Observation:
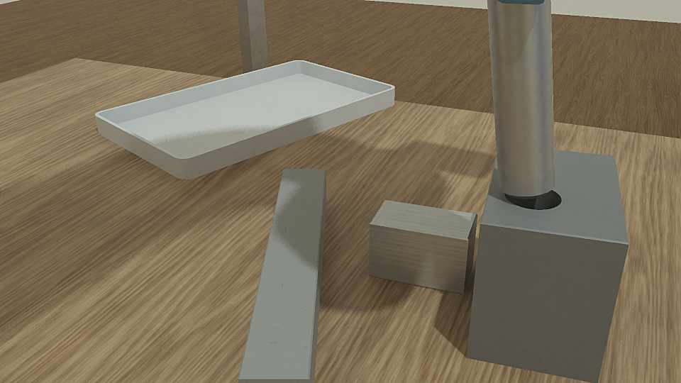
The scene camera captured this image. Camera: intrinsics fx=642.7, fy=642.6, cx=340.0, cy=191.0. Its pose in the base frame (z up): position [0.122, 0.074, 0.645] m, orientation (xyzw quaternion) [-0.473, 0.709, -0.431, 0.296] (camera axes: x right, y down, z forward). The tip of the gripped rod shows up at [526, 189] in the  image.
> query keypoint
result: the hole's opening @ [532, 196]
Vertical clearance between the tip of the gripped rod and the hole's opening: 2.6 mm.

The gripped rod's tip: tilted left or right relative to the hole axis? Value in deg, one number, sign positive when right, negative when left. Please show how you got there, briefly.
Tip at [526, 189]
50 mm back along its center line: [521, 56]
If it were straight, that would be at [544, 56]
The difference has a component of 23.5 px left
At about 3.09 px/mm, that's 23.5 / 3.09 = 7.6 mm
Its tail end leans asin(7.6 / 50) = 9° that way, so its tip points right
Final answer: 9
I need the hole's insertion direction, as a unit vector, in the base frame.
[0.00, 0.00, -1.00]
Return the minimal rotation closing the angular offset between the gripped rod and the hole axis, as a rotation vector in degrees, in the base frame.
[7, -6, 0]
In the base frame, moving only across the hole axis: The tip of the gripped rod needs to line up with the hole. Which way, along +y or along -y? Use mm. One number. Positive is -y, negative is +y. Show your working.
Move right ≈ 2.6 mm, along [-0.65, -0.76, 0.00]
Move to the far side ≈ 0.2 mm, along [0.76, -0.65, 0.00]
y: 2.6 × -0.76 + 0.2 × -0.65 = -2.1 mm
Final answer: 2.1
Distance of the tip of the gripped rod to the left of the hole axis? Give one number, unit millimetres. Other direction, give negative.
2.6
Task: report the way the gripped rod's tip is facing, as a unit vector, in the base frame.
[-0.10, -0.11, -0.99]
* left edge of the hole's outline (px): [504, 193]
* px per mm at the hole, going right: 2.8
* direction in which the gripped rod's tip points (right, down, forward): [0.15, 0.90, 0.40]
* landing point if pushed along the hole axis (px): [525, 196]
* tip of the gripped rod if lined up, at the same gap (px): [533, 190]
